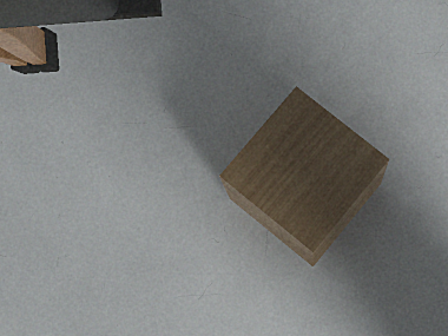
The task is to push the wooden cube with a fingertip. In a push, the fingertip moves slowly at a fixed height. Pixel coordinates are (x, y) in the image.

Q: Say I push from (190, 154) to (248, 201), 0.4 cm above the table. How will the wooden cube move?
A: It slides, and turns counterclockwise by about 30° (seen from above).

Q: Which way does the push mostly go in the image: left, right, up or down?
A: right
